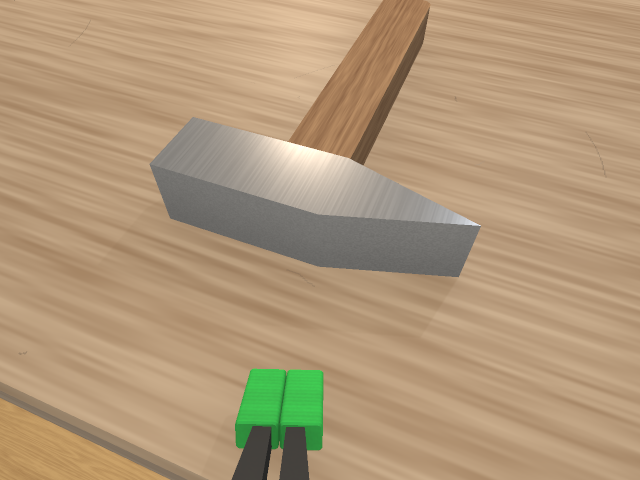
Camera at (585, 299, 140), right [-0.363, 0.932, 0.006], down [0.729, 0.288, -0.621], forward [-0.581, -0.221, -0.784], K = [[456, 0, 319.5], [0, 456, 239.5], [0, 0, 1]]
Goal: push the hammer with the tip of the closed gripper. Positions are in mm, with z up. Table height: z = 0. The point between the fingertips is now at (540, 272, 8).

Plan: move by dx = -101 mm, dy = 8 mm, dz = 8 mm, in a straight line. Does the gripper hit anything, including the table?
Yes.
